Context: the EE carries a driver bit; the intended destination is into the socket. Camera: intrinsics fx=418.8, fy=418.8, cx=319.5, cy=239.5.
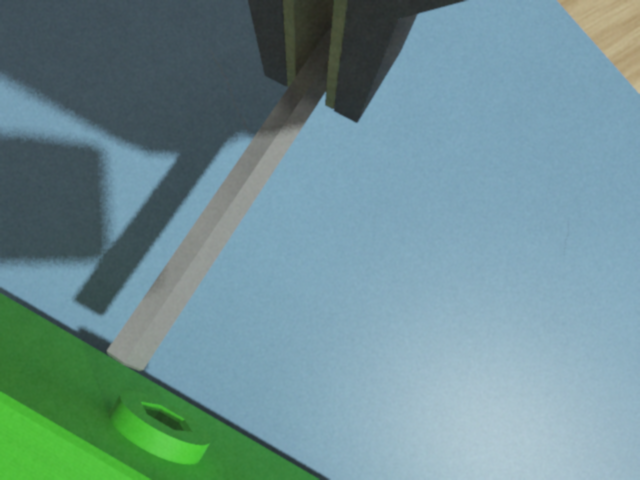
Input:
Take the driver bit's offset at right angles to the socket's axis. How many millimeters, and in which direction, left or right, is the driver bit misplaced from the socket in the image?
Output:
9 mm, left
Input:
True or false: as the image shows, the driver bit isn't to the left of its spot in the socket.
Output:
False
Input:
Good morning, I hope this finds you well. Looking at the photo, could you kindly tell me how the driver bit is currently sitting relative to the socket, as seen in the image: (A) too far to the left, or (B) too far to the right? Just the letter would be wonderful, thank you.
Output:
A
